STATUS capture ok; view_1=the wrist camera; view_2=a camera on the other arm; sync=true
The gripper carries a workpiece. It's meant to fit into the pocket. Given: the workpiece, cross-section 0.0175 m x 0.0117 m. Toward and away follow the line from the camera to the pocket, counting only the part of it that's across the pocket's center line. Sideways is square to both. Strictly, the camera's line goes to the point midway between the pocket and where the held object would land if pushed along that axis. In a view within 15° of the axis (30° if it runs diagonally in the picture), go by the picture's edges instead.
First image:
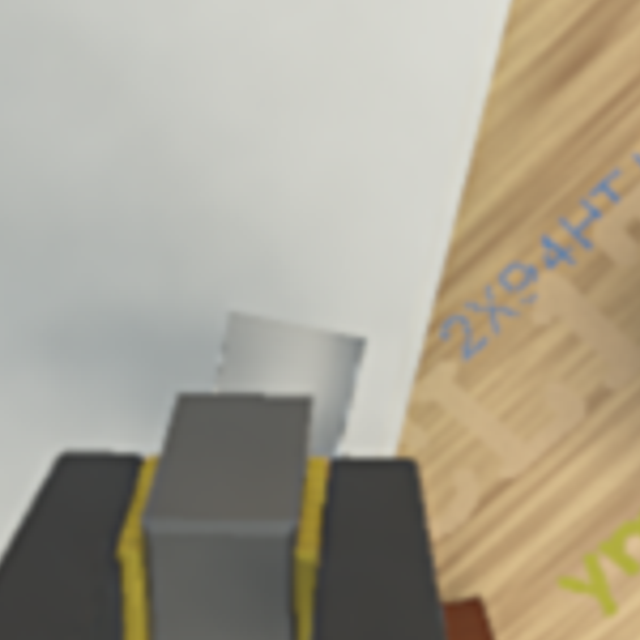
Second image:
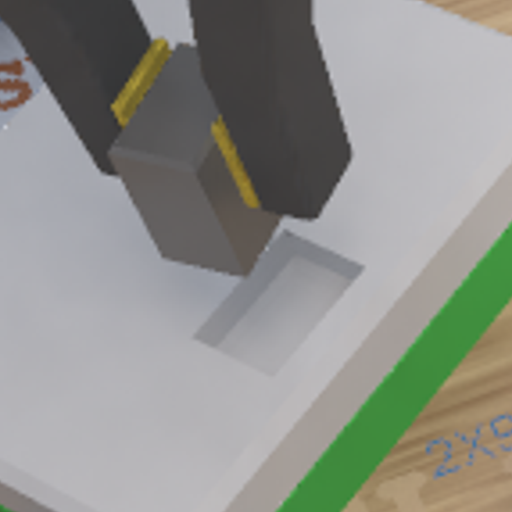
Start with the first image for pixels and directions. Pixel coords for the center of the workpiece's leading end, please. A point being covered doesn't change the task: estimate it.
x=249, y=475
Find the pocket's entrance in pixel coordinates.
x=280, y=409
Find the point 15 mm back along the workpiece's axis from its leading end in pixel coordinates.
x=230, y=576
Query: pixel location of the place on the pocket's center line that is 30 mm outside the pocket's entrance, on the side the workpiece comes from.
x=250, y=597
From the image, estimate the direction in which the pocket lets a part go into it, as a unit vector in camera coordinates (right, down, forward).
[0.01, -0.42, 0.91]
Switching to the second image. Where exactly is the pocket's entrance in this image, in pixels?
x=279, y=302
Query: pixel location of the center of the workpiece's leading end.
x=239, y=216
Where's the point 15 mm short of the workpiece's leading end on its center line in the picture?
x=200, y=135
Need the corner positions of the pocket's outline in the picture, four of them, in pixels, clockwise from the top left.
x=284, y=229, x=366, y=266, x=273, y=377, x=191, y=337
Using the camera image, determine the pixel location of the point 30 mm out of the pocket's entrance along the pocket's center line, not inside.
x=204, y=145
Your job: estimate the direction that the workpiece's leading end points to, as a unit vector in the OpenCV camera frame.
[0.15, 0.54, 0.83]
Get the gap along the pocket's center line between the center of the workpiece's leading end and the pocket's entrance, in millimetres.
14.5
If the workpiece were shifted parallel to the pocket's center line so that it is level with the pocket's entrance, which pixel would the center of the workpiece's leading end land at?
x=274, y=289
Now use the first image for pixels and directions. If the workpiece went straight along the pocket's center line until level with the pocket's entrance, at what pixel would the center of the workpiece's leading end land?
x=264, y=394
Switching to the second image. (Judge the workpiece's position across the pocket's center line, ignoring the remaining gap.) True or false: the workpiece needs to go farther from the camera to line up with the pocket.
False
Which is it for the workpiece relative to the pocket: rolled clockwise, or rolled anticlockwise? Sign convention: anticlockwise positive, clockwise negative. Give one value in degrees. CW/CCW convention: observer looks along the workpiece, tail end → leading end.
12
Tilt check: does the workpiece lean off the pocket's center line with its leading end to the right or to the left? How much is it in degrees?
0 deg
